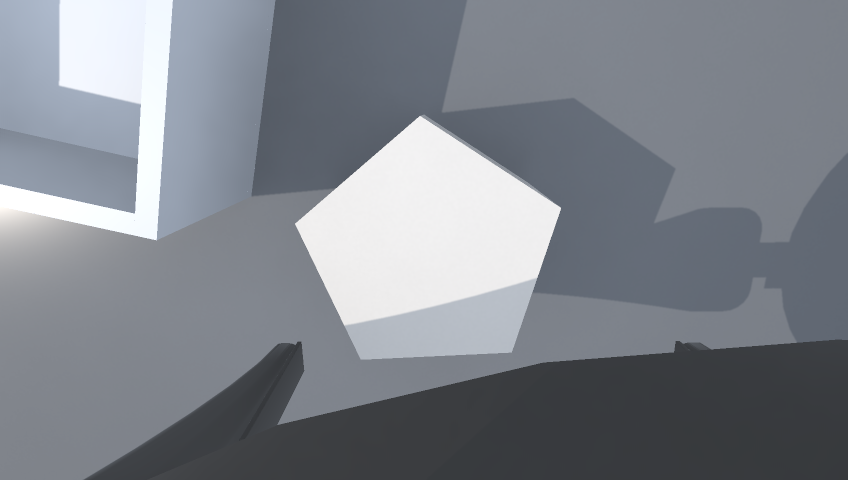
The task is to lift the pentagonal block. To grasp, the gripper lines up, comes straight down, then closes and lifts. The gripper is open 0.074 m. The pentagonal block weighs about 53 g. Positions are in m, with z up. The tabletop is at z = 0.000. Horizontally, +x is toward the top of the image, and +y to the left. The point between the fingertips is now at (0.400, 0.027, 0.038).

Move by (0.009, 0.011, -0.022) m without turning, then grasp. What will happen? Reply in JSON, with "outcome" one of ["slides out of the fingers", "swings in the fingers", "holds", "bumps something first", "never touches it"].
{"outcome": "holds"}
